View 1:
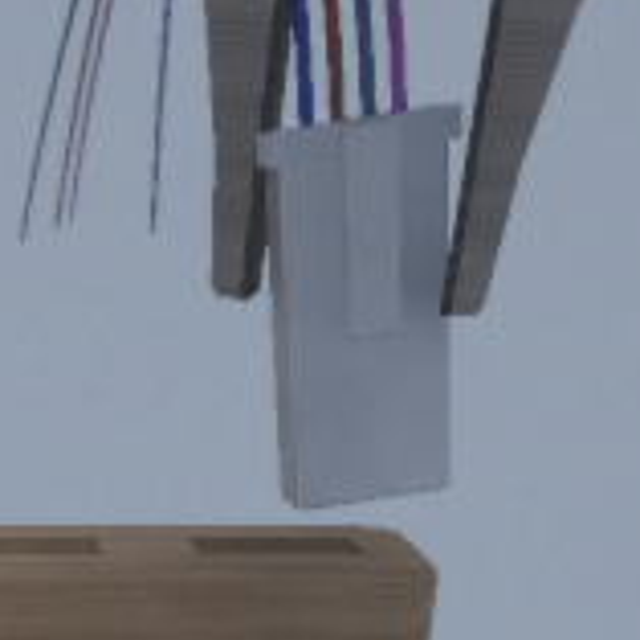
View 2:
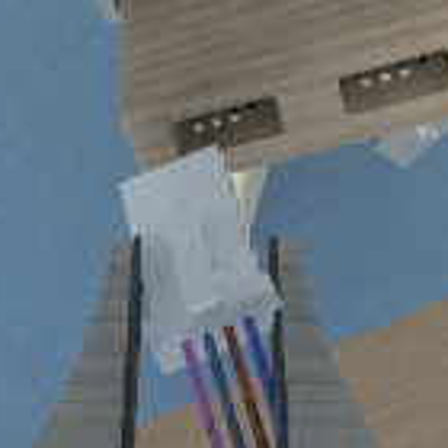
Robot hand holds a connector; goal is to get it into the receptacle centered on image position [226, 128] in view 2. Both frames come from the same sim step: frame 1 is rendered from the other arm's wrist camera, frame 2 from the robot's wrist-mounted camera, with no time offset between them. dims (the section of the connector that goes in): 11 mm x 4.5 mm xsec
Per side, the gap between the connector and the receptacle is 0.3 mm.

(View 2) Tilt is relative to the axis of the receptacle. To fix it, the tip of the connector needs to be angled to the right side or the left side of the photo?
It needs to be angled to the right side.

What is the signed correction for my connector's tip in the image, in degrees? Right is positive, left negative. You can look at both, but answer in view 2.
8°

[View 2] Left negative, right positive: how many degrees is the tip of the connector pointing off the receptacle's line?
-8°

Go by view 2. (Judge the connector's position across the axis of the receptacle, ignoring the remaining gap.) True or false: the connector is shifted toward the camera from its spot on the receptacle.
False

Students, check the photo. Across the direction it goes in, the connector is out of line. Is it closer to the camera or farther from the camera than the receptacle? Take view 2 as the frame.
Farther

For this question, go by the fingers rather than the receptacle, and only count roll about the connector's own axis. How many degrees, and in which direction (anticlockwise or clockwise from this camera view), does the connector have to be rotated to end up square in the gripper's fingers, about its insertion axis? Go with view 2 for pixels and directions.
20°, clockwise

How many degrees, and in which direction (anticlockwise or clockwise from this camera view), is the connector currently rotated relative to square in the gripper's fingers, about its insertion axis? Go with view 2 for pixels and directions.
20°, anticlockwise

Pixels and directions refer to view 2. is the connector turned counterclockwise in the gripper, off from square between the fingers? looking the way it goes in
yes

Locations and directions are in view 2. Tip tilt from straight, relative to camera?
2° away from the camera.

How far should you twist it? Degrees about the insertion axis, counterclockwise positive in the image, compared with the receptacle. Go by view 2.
-3

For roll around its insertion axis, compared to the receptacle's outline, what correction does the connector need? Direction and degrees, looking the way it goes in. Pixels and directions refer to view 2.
Clockwise 3°

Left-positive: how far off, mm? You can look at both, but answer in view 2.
6 mm

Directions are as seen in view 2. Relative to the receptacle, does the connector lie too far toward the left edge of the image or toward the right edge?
It lies too far toward the left edge.

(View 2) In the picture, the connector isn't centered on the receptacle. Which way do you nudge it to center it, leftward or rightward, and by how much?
Rightward, 6 mm
